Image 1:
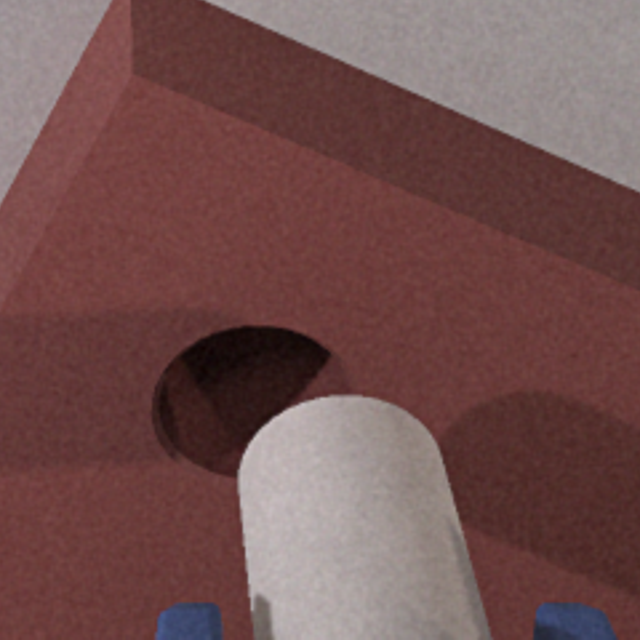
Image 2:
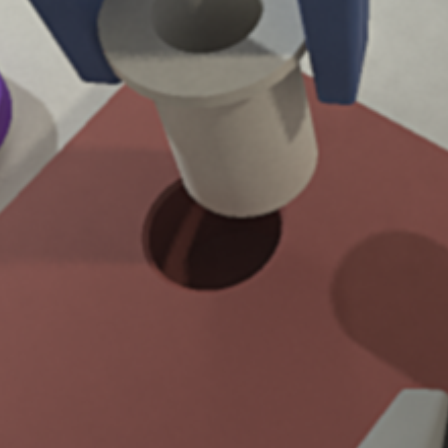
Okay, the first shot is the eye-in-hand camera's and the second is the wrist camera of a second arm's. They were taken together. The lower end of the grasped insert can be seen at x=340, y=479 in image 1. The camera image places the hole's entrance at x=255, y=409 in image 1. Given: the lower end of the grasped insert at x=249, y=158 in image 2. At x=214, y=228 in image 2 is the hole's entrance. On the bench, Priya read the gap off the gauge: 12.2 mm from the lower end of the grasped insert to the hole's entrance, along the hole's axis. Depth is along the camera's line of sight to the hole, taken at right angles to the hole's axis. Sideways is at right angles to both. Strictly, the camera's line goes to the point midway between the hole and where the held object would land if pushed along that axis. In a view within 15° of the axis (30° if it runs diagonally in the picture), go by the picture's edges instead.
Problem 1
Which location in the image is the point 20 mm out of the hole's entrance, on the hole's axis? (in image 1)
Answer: x=277, y=592
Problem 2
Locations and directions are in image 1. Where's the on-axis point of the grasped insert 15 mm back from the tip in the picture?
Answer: x=369, y=629
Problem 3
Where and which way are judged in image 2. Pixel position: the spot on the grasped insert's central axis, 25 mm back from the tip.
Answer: x=213, y=31
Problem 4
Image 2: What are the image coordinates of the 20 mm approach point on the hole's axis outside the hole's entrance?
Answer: x=183, y=147
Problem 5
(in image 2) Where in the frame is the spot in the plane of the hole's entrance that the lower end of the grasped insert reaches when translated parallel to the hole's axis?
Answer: x=264, y=206
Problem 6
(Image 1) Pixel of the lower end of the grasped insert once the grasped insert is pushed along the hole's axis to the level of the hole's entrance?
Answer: x=321, y=375
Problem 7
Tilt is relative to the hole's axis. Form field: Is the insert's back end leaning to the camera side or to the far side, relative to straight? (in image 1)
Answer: The back end leans 1.7° to the camera side.
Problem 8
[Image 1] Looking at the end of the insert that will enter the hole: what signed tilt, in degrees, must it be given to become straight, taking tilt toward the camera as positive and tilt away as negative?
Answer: 1.7°
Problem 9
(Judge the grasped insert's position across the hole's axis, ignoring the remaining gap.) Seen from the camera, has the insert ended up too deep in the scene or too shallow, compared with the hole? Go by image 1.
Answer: Too shallow
